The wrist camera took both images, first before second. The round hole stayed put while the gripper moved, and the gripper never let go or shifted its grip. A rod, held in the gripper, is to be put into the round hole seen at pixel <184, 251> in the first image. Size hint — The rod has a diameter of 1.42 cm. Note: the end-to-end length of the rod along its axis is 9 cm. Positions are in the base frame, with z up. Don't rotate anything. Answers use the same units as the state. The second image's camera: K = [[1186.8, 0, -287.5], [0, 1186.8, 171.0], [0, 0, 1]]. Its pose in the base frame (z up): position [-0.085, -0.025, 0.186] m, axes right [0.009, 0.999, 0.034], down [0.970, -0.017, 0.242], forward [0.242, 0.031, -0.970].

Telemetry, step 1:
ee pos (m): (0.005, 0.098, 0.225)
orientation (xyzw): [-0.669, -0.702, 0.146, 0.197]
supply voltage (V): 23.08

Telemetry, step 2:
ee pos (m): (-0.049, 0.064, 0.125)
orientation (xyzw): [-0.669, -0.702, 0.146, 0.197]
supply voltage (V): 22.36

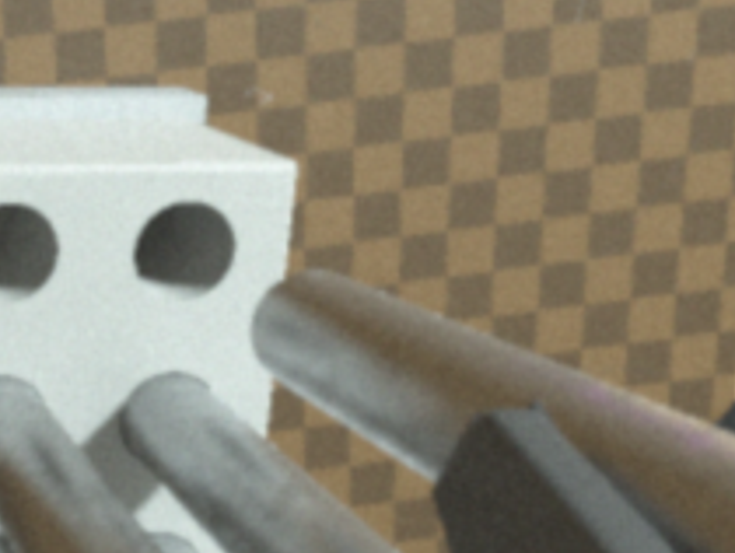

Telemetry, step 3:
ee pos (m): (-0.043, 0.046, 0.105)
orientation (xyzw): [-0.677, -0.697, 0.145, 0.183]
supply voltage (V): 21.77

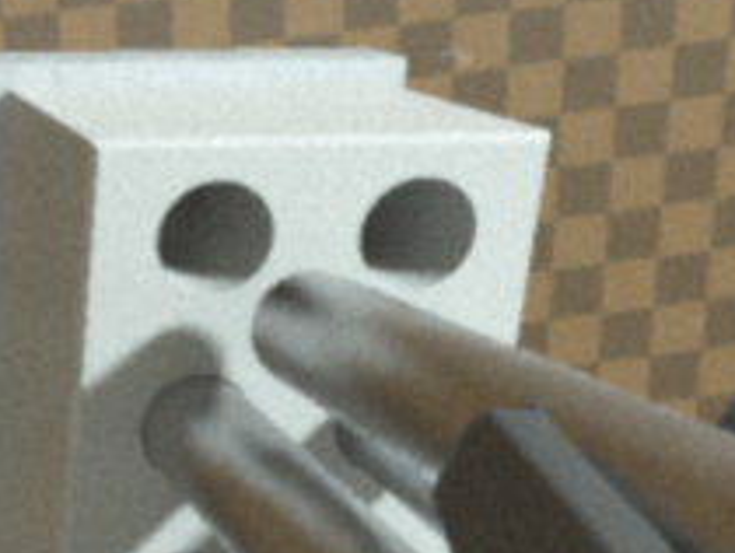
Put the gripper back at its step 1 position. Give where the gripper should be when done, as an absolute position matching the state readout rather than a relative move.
(0.005, 0.098, 0.225)
